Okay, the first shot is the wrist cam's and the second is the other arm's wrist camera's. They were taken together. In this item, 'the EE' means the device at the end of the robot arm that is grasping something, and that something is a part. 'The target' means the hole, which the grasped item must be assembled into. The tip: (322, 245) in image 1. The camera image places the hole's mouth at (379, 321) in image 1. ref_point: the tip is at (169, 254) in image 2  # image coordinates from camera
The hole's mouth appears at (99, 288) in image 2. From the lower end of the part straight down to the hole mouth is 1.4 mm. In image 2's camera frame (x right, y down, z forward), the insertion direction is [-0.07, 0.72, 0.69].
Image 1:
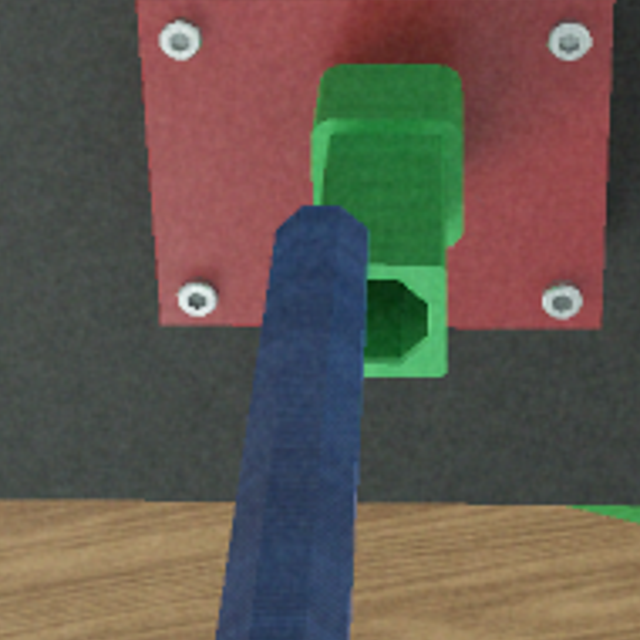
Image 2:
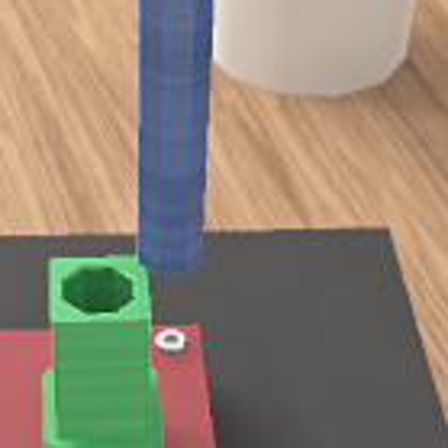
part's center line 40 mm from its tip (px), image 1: (288, 589)
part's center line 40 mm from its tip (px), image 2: (175, 12)
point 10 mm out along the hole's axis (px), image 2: (98, 233)
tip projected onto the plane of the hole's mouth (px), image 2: (169, 261)
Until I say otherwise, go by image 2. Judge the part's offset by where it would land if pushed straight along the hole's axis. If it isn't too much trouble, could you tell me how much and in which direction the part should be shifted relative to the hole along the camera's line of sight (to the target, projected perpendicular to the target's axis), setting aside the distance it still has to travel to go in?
6.1 mm toward the camera
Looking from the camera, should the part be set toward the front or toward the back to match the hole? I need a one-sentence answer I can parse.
It should be set toward the front.
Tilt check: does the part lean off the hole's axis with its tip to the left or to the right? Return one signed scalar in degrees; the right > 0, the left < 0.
-0.1
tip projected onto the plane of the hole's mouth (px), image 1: (323, 236)
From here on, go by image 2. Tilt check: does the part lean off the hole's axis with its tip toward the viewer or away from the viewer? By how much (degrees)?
away, 1.0°
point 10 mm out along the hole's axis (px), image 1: (374, 393)
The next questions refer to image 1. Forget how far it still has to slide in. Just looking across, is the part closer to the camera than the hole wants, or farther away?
closer
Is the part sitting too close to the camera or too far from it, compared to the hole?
Too close
